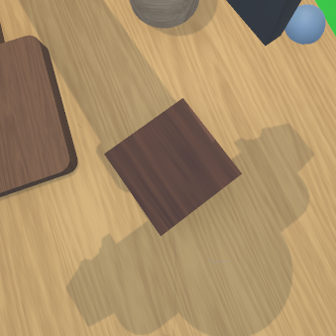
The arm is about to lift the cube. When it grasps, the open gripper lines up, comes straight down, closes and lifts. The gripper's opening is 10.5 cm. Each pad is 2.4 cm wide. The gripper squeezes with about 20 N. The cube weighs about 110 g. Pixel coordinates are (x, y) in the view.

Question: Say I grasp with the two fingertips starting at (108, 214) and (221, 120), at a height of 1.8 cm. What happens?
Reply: It's held firmly, and lifts cleanly.
